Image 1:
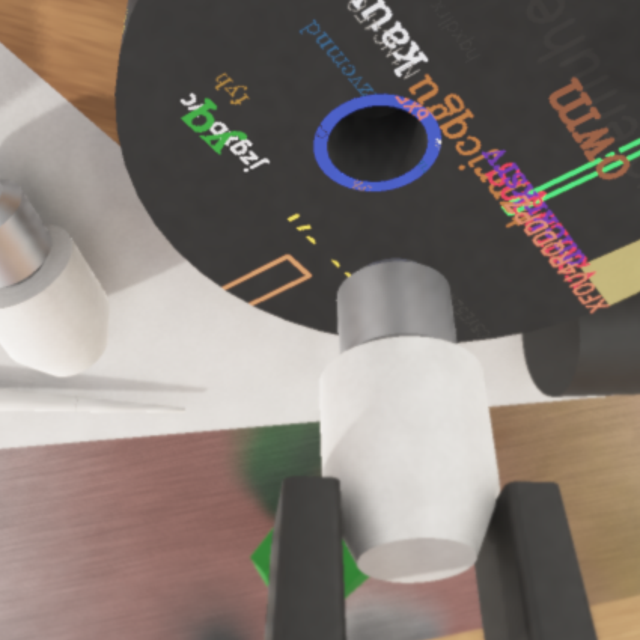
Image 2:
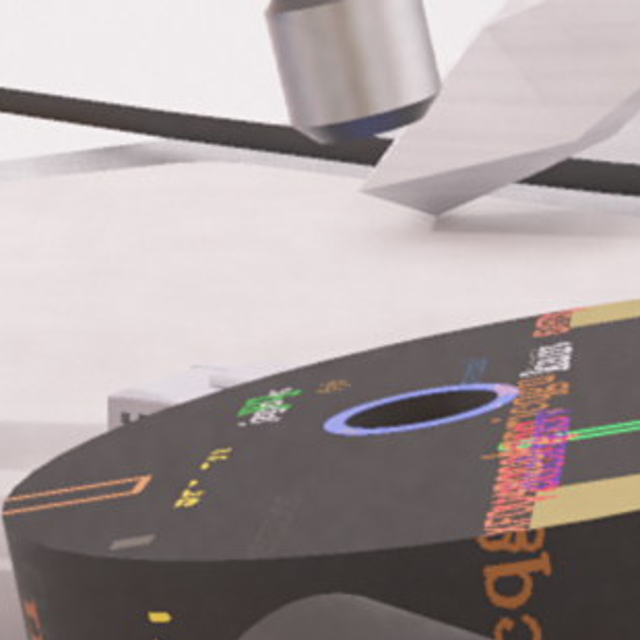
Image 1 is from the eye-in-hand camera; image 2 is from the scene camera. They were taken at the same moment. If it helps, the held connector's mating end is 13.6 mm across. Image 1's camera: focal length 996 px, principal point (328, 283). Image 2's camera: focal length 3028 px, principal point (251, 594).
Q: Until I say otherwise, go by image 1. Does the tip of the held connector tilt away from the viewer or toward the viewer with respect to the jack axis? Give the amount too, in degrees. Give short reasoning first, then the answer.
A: If it were straight, the held connector would be seen about 50° from end-on
It's seen about 54° from end-on
Its back end leans 54 - 50 = 4° away from the viewer, so its tip points toward the viewer
So: toward, 4°
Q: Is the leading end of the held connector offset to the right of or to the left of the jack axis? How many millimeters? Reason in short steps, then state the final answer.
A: Tip at (392, 282), jack at (377, 144)
Gap along the axis ≈ 25.2 mm
Pushed straight in, it lands at (377, 144)
Its miss has a component of 0.2 px to the right
Scale that way ≈ 7.26 px/mm
Offset = 0.2 / 7.26 = 0.0 mm
So: 0.0 mm
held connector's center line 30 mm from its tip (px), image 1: (412, 514)
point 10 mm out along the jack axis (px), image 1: (382, 195)
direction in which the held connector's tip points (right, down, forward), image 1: [-0.03, -0.80, 0.60]
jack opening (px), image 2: (421, 409)
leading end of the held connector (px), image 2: (371, 128)
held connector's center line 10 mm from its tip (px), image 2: (345, 15)
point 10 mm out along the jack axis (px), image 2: (401, 299)
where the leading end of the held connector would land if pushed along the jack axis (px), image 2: (422, 408)
